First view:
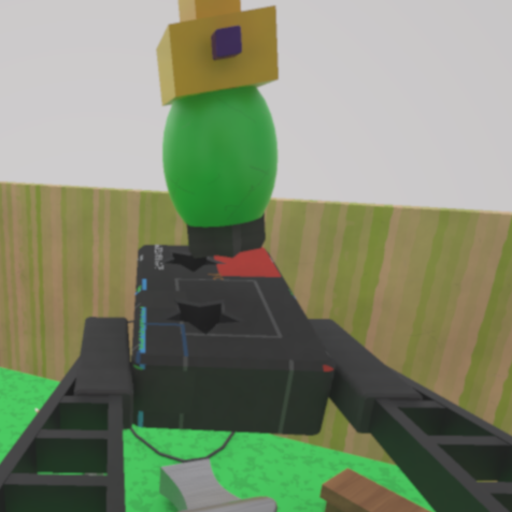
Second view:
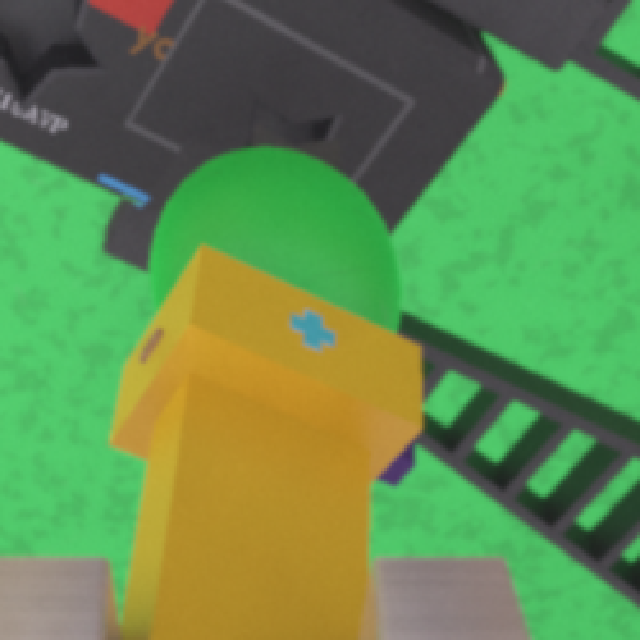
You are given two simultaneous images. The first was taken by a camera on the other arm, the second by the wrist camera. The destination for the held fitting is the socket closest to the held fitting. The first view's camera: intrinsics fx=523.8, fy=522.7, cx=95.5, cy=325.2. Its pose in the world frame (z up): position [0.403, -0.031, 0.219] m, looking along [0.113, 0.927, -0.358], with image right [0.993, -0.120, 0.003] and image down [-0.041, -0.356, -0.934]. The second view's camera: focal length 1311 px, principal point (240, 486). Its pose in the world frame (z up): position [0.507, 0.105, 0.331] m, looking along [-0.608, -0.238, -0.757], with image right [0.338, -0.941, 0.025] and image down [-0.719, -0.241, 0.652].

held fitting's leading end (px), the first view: (225, 251)
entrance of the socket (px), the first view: (201, 313)
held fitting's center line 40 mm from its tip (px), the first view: (209, 40)
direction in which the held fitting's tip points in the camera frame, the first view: [0.15, 0.94, 0.32]
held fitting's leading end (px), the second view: (286, 175)
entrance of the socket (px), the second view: (282, 162)
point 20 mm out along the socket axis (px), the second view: (307, 254)
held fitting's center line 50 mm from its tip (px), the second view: (256, 502)
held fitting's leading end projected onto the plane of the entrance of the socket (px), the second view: (271, 120)
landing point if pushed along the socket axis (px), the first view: (219, 305)
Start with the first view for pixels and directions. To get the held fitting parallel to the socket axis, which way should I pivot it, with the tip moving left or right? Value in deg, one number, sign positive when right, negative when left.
-10
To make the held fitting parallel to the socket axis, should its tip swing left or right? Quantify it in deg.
left, 10 degrees
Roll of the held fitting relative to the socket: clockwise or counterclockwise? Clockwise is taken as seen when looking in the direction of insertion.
counterclockwise
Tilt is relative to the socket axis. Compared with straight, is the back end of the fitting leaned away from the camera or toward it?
Away from the camera
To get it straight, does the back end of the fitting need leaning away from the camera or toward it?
Toward the camera
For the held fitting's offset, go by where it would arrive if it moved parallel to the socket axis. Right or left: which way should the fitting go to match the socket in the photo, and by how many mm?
Left, 3.6 mm
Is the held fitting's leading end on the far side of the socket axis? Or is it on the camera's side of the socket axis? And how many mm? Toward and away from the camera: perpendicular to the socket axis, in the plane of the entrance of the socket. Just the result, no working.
far side, 4.8 mm
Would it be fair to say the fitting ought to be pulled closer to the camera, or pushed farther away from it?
pulled
